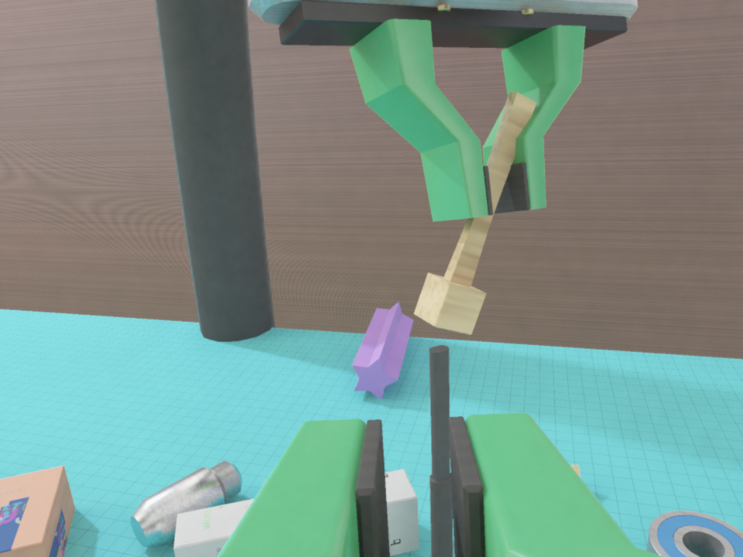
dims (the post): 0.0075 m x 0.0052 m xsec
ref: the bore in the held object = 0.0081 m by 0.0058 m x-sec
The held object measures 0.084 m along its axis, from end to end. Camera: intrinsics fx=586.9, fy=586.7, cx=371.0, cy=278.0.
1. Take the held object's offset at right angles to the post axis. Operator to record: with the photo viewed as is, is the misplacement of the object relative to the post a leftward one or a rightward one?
Rightward

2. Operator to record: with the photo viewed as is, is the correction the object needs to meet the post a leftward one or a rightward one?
Leftward

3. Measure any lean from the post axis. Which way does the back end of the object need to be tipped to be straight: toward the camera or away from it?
The back end needs to be tipped toward the camera.

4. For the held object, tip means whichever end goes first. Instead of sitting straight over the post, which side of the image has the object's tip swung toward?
Left
